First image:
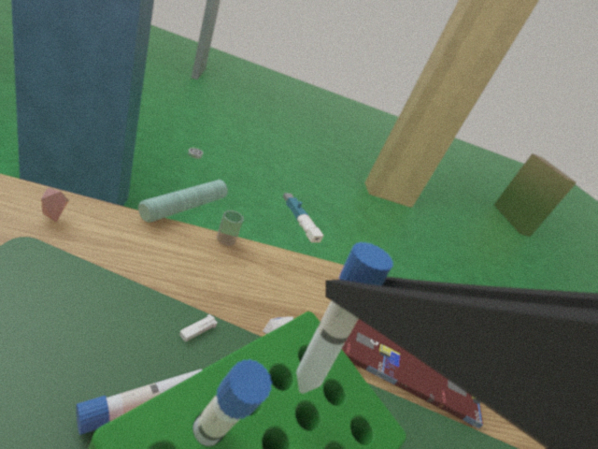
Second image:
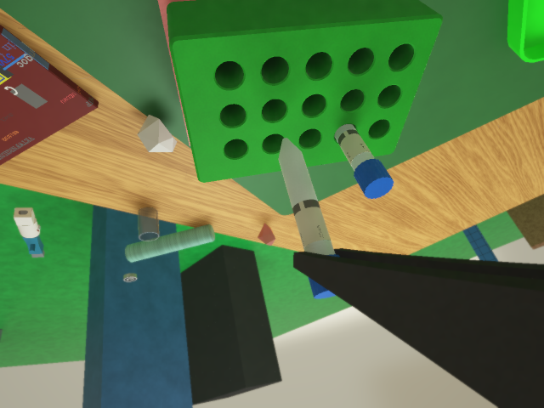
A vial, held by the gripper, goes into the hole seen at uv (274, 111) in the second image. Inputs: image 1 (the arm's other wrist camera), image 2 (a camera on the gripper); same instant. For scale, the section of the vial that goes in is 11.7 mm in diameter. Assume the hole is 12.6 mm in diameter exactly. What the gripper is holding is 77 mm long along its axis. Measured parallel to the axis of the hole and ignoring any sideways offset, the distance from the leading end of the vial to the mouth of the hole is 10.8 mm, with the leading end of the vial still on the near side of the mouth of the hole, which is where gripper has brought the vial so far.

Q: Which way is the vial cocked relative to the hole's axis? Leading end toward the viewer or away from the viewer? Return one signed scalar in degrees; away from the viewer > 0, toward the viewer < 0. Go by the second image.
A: -12
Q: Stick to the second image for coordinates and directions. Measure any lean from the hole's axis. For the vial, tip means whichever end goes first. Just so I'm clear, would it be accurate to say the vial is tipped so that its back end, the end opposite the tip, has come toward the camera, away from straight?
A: No
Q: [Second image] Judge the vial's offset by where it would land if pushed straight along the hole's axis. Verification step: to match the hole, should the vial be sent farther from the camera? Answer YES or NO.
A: NO
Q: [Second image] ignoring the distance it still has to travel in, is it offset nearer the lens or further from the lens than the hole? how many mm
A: further from the lens, 10.1 mm
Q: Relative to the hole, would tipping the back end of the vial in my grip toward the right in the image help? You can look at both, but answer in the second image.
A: Yes
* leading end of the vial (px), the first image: [302, 390]
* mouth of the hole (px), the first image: [308, 415]
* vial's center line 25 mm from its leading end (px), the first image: [321, 353]
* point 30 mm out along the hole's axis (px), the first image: [342, 388]
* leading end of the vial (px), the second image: [285, 139]
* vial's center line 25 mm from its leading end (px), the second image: [298, 182]
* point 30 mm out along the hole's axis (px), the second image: [290, 149]
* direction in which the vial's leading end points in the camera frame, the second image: [-0.22, -0.86, 0.46]
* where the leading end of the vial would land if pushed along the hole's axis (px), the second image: [279, 126]
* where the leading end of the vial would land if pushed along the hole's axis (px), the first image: [291, 400]
